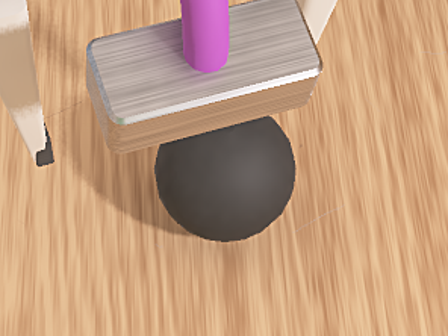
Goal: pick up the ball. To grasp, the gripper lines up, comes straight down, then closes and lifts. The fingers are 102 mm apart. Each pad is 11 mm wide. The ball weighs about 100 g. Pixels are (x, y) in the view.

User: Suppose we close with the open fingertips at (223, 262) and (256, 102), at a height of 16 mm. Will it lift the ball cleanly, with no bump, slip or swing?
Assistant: Yes.
